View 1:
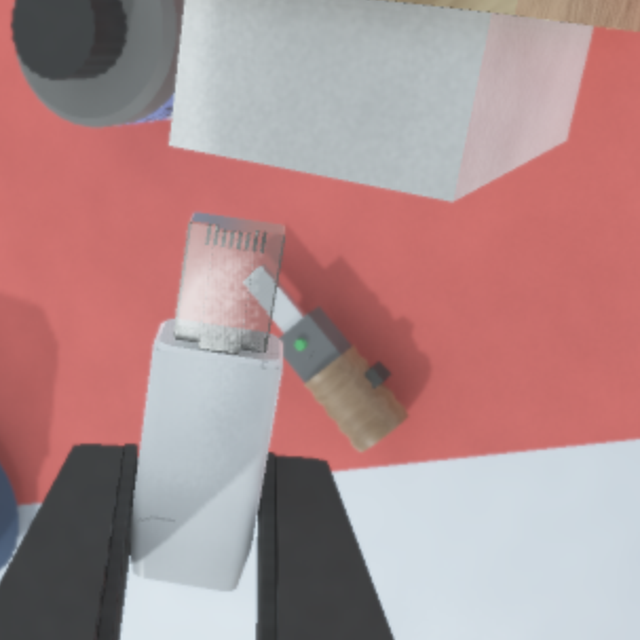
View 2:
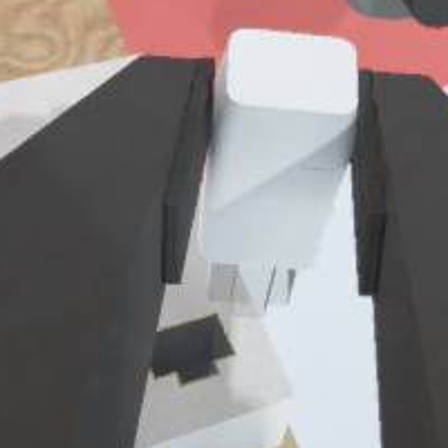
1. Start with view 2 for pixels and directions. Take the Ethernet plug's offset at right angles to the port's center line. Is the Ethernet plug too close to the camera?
No.
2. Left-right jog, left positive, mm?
7.6 mm
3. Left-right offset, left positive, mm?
-7.6 mm
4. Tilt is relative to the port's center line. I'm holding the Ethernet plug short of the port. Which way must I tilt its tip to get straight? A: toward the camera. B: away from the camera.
A
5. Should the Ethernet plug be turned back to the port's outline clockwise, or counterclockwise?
counterclockwise
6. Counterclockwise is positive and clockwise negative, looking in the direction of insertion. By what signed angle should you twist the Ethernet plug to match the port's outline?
+23°
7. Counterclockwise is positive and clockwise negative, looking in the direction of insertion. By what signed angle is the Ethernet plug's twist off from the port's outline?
-23°
